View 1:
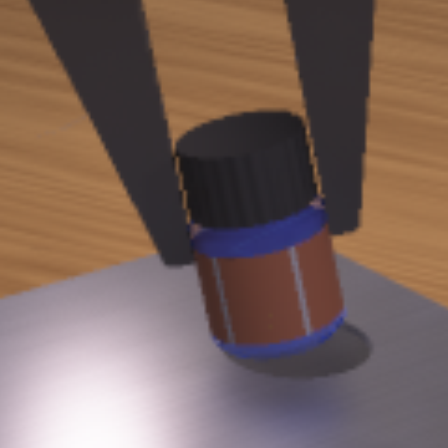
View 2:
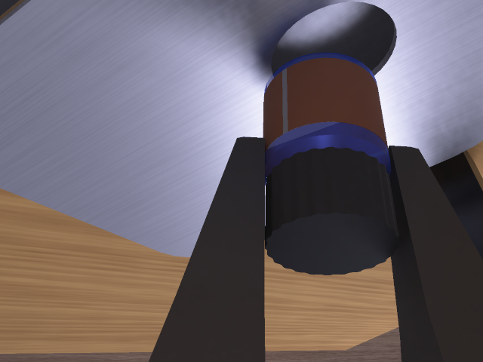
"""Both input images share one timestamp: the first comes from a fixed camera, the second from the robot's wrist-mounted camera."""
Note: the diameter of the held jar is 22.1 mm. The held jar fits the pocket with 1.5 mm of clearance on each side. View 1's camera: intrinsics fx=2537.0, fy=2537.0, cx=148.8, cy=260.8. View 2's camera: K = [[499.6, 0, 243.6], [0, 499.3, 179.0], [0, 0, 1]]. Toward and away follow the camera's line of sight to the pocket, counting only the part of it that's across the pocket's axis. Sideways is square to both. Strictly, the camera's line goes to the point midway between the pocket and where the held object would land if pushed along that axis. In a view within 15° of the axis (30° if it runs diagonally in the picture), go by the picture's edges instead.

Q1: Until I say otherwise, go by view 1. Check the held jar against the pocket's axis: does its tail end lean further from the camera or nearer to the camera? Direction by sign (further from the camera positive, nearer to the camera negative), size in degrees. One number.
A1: 1
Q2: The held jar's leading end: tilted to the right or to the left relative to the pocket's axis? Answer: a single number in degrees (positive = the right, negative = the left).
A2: 12
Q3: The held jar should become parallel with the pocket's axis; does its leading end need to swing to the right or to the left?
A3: left
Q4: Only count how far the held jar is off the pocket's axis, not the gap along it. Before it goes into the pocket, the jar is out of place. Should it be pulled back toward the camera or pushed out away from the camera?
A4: Pushed out
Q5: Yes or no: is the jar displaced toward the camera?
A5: Yes
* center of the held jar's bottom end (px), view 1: [280, 335]
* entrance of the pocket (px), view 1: [296, 345]
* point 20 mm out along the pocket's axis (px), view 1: [300, 233]
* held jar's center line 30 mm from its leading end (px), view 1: [245, 165]
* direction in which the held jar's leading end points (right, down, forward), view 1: [0.20, 0.91, 0.36]
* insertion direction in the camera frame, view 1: [-0.01, 0.92, 0.40]
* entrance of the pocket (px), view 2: [333, 55]
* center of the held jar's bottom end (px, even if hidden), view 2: [319, 89]
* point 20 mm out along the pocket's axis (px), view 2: [364, 135]
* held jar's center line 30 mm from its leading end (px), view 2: [328, 218]
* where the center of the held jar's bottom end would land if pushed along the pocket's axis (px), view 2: [314, 74]
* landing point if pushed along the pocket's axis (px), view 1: [279, 357]
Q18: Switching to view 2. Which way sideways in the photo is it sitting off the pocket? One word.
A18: left
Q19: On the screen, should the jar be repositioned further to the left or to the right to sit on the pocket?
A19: It should be repositioned further to the right.
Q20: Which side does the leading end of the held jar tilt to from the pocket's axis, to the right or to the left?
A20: right
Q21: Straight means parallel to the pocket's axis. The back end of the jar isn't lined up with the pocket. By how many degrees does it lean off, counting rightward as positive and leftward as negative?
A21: -10°
